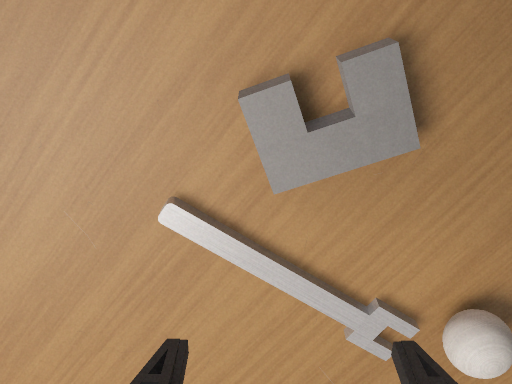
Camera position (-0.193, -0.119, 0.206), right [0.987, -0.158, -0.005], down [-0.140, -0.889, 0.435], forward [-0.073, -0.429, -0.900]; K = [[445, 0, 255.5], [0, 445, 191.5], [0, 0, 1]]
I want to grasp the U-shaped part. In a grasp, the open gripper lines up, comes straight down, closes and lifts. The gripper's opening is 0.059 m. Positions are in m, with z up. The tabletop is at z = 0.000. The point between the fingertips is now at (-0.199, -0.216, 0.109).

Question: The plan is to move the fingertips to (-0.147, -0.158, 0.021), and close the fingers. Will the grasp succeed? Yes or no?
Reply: No
